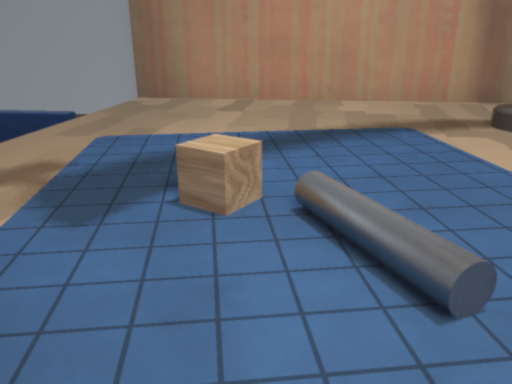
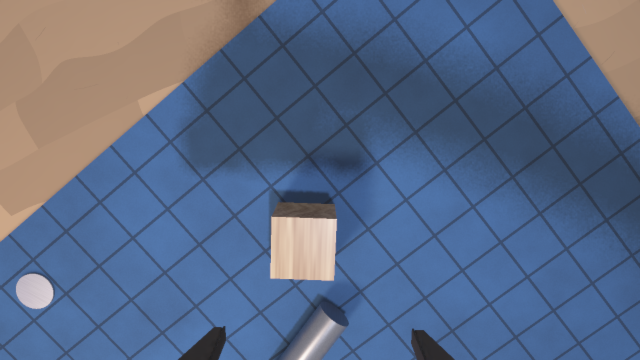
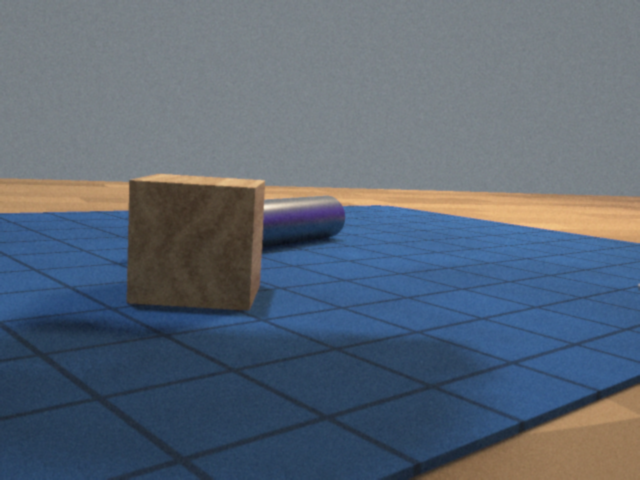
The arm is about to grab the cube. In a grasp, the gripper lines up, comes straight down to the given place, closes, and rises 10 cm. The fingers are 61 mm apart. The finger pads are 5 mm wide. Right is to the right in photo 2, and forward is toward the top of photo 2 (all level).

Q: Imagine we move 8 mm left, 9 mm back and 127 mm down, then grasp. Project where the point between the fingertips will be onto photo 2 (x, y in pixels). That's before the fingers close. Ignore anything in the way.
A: [307, 241]

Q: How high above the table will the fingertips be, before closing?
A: 19 mm

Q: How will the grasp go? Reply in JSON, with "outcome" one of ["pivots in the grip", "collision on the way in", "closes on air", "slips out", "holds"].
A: {"outcome": "holds"}

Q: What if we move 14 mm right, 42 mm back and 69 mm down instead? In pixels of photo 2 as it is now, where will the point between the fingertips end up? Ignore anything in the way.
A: [347, 339]

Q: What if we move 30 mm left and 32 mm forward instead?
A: [222, 240]

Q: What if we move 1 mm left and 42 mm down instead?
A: [316, 282]
